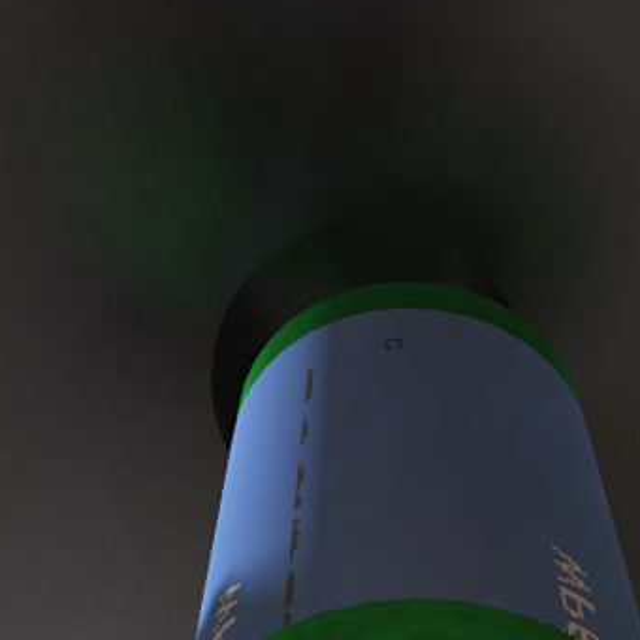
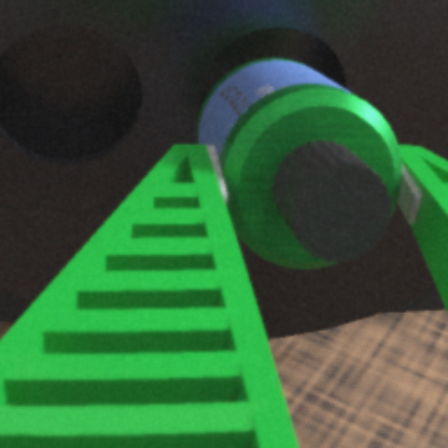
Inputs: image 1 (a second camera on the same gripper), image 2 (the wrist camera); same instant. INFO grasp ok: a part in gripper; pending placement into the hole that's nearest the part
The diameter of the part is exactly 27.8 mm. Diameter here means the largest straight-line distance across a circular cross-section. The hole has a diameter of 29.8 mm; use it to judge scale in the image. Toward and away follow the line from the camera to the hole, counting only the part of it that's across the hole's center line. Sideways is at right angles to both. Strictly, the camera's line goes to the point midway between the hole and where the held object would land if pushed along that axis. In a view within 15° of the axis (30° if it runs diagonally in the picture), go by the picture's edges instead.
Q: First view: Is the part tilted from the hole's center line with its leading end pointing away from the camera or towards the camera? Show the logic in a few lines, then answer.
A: If it were straight, the part would be seen about 28° from end-on
It's seen about 43° from end-on
Its back end leans 43 - 28 = 15° away from the camera, so its leading end points towards the camera
Final answer: Towards

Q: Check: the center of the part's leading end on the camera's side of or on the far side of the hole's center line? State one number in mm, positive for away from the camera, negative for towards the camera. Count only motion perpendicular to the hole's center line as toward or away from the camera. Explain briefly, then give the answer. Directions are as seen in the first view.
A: The first view: leading end at [407, 411], hole at [369, 379]
The second view: leading end at [268, 130], hole at [274, 98]
Let g be the gap along the axis, d the offset away from the first view's camera, and s the offset to the right in the first view
s ≈ 3.1 mm
In the first view it looks 2.6 mm out along the axis: 0.44 g + 0.9 d - 0.03 s = 2.6
In the second view it looks 5.1 mm out along the axis: 0.48 g - 0.85 d - 0.23 s = 5.1
Solving: g = 9.3 mm, d = -1.6 mm
Final answer: -1.6

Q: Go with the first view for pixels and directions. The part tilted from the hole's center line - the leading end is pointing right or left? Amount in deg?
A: 3° right

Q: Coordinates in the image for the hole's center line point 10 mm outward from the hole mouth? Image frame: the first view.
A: [373, 439]

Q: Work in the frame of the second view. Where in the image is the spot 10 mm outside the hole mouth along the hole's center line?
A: [285, 121]

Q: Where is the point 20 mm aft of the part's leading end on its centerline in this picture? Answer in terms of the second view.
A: [294, 159]

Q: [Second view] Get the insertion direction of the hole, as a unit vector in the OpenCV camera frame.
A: [-0.04, -0.55, 0.83]

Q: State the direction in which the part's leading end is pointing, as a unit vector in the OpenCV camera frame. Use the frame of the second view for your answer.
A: [-0.04, -0.32, 0.95]

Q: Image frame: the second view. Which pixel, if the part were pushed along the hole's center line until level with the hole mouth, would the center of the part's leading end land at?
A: [260, 108]

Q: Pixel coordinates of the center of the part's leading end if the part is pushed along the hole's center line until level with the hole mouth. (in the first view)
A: [401, 358]
